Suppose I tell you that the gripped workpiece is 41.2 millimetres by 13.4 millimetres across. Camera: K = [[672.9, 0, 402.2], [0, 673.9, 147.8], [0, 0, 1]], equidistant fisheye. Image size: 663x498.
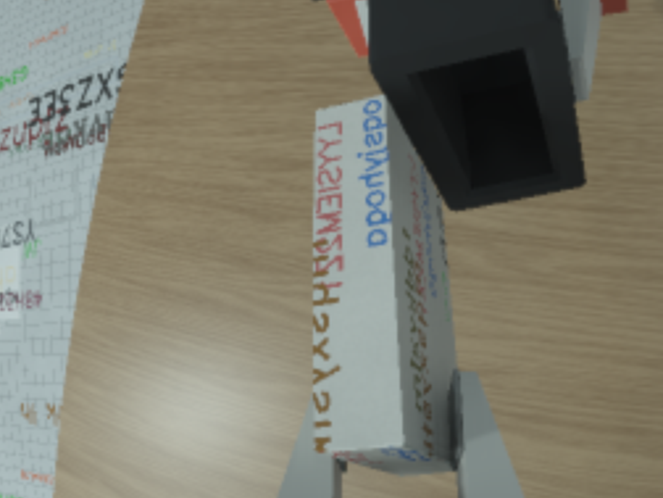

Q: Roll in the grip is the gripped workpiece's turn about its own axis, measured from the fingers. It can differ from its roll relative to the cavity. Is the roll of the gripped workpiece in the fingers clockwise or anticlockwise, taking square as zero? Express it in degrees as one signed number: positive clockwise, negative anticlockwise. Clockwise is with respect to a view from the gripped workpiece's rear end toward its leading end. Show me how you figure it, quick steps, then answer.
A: Across its leading end, its midline runs from [354, 165] to [416, 152]
Square in the fingers, that would run from [352, 160] to [417, 157]
So it's rolled about 17° anticlockwise
Final answer: -17

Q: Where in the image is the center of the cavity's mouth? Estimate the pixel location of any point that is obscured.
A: [495, 134]

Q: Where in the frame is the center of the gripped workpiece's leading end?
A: [385, 158]

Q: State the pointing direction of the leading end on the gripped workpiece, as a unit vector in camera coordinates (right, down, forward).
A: [-0.06, -0.83, 0.56]

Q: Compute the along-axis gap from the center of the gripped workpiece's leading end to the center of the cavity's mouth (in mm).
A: 3.1 mm

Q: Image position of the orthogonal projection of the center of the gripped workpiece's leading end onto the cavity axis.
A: [497, 147]

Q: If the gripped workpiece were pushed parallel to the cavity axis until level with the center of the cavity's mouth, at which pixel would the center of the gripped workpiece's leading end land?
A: [384, 146]
